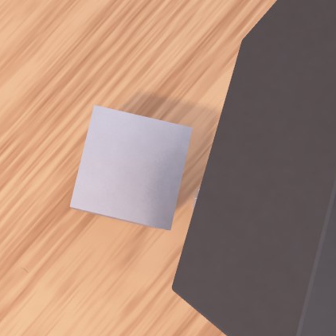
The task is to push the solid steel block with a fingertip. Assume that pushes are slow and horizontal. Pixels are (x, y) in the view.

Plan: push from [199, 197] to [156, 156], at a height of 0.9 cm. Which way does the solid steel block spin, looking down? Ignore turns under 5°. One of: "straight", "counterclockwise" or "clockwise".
counterclockwise
